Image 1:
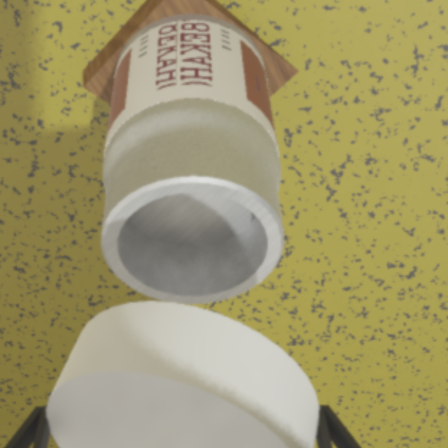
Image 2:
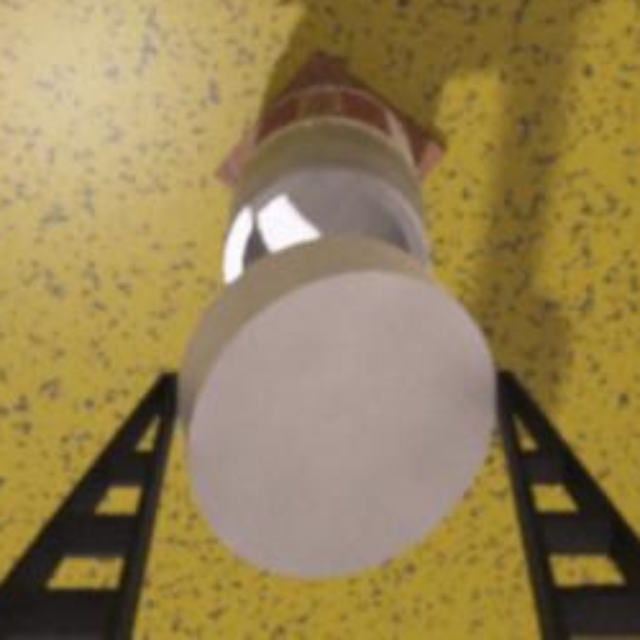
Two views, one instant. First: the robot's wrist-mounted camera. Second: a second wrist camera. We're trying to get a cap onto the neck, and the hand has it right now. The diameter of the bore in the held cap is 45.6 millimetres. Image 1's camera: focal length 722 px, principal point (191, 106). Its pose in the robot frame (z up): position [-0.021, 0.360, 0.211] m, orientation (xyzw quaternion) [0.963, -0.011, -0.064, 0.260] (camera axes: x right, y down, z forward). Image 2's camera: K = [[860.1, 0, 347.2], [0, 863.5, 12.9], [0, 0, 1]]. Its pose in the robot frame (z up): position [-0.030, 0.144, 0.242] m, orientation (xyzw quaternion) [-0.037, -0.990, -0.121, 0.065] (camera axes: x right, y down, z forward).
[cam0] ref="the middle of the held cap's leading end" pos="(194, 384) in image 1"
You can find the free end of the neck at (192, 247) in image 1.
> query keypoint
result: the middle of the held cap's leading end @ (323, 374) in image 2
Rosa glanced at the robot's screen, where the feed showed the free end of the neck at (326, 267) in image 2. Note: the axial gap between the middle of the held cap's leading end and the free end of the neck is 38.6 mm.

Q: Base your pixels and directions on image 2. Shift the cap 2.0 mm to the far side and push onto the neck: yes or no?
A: No. That move goes the wrong way. Tilt the cap's tail end 17 degrees left, pivoting on its leading end. Shift the cap 2.0 mm to the near side. Then slide it straight on.
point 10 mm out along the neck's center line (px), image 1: (193, 279)
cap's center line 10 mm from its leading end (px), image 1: (179, 430)
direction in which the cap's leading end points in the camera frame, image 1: [0.28, -0.57, 0.77]
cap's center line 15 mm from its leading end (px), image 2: (350, 425)
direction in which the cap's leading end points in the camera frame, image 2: [-0.30, -0.13, 0.95]
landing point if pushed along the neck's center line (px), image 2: (326, 276)
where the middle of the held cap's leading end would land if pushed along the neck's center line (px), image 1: (192, 241)
